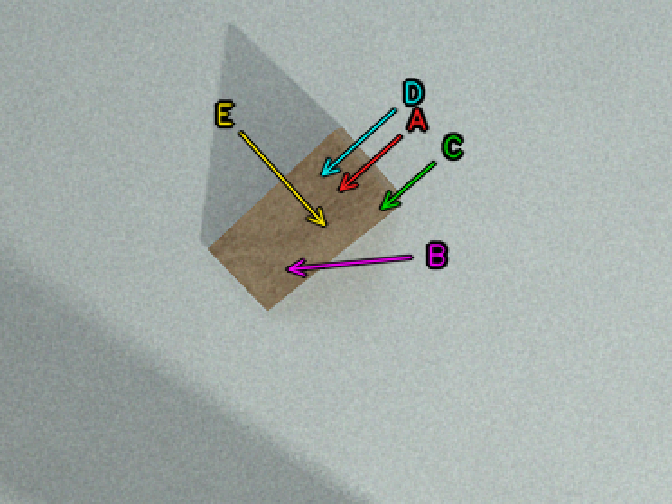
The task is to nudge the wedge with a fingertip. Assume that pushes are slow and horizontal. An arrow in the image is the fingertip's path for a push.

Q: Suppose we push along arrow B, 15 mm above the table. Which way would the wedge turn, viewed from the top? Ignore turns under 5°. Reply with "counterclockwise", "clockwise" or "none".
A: clockwise
